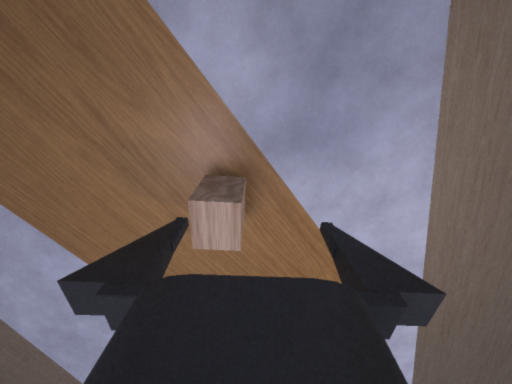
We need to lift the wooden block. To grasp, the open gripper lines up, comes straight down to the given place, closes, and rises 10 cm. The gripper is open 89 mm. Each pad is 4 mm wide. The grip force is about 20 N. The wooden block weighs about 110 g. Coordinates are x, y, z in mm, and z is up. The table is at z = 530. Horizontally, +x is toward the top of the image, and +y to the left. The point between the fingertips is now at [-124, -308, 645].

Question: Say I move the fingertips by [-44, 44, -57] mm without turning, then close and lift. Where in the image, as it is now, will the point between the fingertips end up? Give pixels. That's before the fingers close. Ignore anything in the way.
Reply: [212, 227]

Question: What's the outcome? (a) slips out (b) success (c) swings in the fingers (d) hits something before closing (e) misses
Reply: b
